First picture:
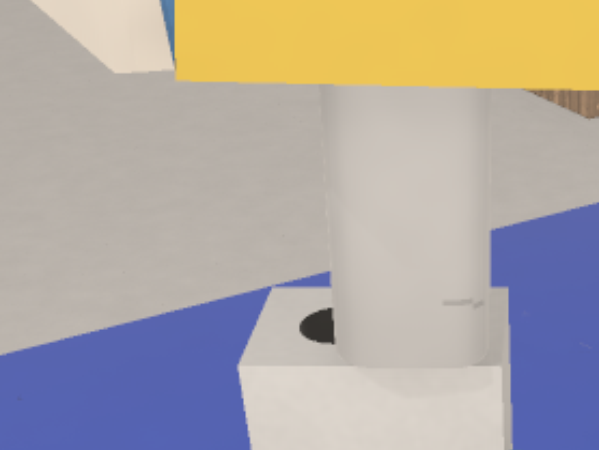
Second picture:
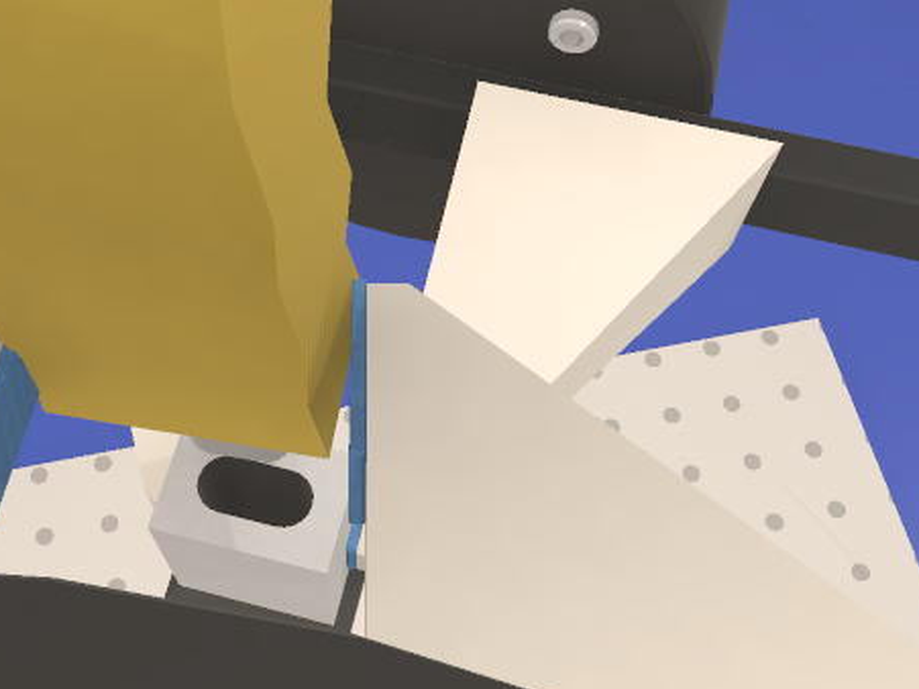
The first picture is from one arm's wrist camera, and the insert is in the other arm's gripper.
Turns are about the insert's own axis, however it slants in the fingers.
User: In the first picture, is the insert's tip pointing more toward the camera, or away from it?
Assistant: Away
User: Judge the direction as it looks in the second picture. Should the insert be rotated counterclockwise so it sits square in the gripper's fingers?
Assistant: Yes
